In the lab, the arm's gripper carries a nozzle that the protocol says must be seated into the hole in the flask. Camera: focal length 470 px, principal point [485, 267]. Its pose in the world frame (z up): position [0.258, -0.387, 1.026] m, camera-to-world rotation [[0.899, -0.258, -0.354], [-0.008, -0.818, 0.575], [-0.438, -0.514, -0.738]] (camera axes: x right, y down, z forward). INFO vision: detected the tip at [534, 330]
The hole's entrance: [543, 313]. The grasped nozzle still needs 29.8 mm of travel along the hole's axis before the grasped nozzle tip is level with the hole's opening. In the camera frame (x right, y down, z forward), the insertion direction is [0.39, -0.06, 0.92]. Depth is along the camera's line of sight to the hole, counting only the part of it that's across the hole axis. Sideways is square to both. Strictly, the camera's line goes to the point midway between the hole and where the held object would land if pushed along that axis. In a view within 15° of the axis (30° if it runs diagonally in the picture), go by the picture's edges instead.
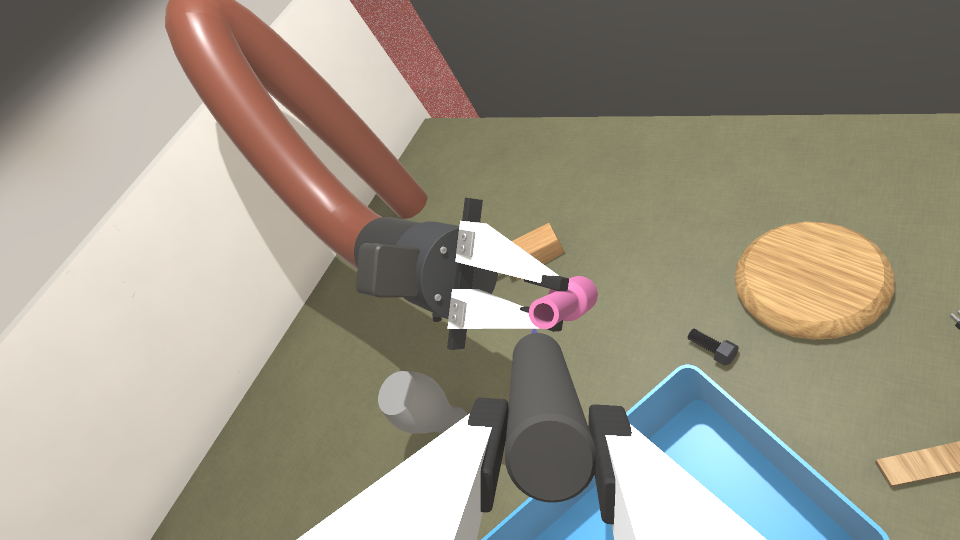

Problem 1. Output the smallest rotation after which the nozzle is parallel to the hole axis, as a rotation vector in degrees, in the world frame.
[-5, -14, -10]
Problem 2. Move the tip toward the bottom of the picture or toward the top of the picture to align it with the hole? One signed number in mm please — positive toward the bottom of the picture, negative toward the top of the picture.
-4.5
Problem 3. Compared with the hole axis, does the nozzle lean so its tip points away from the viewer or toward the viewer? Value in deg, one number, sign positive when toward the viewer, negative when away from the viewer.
-16
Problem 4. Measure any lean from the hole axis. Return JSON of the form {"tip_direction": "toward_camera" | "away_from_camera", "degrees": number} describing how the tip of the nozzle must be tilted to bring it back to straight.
{"tip_direction": "toward_camera", "degrees": 16}
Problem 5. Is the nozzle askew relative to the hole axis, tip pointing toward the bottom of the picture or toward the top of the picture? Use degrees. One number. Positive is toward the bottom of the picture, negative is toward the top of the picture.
-10
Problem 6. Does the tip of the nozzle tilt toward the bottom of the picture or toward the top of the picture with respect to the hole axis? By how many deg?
10° up
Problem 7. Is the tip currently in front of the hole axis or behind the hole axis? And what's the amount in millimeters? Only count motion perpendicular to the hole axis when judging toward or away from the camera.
2.0 mm in front
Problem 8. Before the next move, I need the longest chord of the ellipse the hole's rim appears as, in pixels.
21
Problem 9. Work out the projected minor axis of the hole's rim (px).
20
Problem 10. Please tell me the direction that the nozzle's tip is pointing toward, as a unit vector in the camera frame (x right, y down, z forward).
[0.08, -0.06, 0.99]
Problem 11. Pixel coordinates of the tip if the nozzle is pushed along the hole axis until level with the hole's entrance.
[551, 319]
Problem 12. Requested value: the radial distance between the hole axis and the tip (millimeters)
4.9
